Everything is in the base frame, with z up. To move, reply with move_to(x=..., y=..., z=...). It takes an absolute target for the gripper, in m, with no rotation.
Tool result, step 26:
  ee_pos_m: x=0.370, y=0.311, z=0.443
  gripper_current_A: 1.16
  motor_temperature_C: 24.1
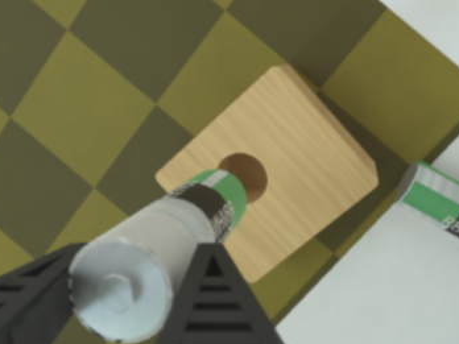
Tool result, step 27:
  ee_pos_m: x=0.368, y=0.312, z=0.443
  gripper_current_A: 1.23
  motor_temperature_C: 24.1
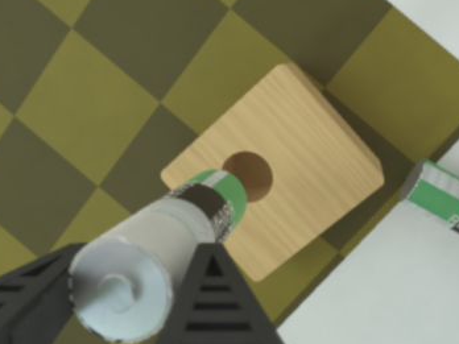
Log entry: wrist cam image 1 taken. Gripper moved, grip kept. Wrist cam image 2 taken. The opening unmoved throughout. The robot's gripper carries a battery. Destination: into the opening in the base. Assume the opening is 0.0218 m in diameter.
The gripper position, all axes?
x=0.368, y=0.312, z=0.443

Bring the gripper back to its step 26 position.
move_to(x=0.370, y=0.311, z=0.443)

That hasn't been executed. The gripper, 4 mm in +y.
move_to(x=0.368, y=0.316, z=0.443)
